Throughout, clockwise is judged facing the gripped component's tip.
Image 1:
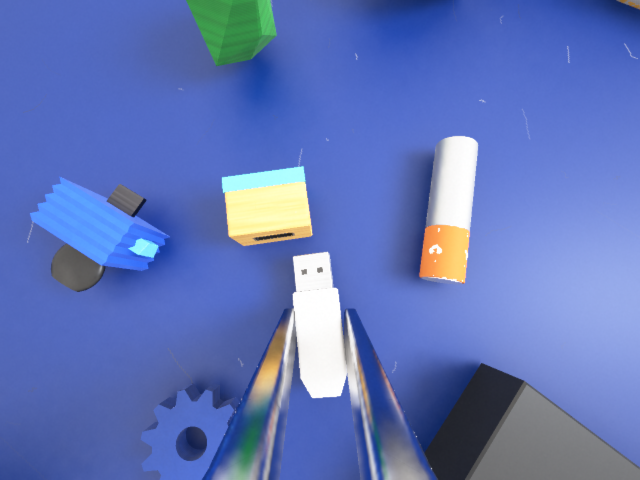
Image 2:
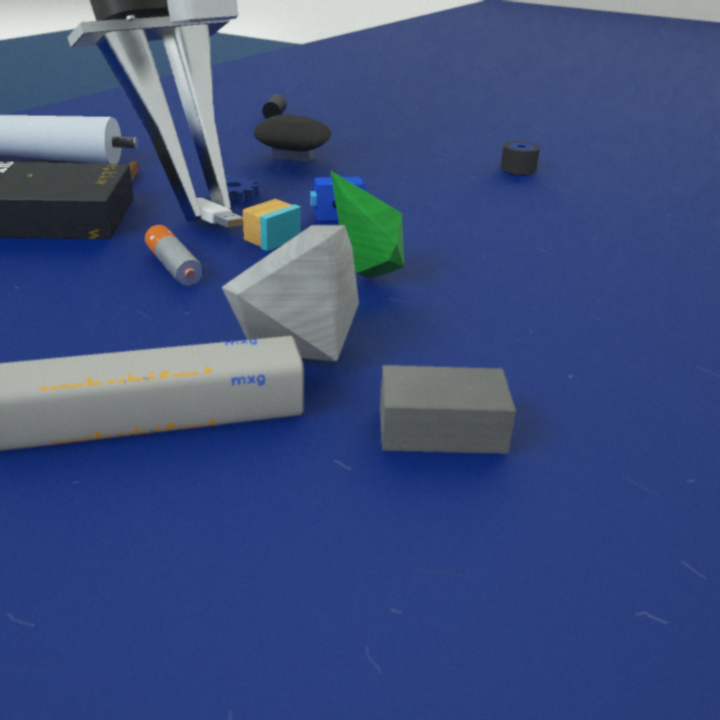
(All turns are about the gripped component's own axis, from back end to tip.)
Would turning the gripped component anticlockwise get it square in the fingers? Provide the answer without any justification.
Yes
